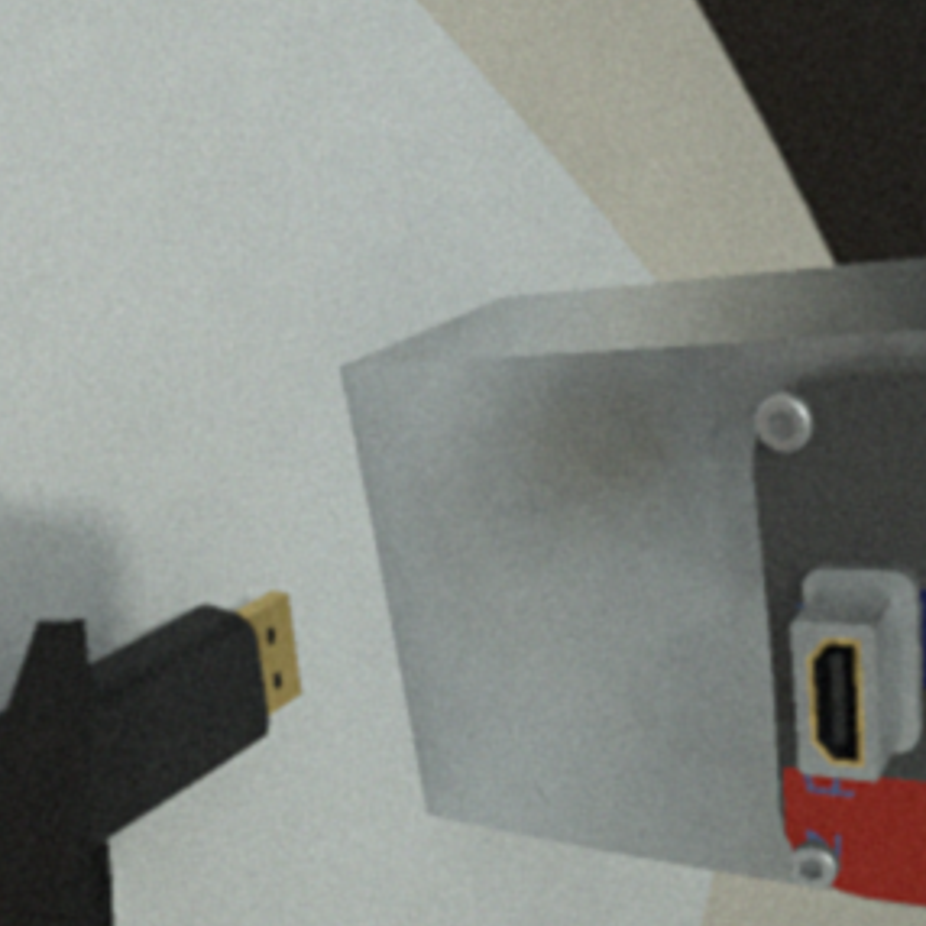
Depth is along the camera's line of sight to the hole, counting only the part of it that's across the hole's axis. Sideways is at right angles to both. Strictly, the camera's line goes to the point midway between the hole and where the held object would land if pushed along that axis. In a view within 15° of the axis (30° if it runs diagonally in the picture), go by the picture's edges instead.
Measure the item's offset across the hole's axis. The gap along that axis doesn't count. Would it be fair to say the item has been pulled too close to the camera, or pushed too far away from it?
pushed
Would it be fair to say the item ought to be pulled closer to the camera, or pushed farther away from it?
pulled
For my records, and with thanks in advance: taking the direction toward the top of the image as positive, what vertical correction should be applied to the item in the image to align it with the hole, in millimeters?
-49 mm
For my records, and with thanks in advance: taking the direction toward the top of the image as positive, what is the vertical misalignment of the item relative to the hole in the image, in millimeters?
+49 mm
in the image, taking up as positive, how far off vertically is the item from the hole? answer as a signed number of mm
+49 mm
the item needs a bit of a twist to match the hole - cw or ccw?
ccw
